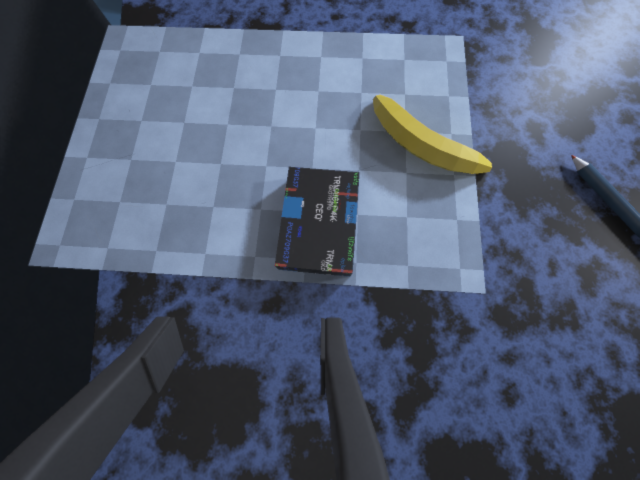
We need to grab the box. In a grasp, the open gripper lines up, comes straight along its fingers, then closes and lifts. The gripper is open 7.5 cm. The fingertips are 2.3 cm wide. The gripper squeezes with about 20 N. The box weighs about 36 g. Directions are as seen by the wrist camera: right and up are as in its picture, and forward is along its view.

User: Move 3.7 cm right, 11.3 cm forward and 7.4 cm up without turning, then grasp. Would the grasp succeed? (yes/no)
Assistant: yes

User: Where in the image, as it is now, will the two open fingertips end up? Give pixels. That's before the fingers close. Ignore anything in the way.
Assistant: (279, 214) and (360, 214)

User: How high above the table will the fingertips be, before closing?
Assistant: 1.2 cm
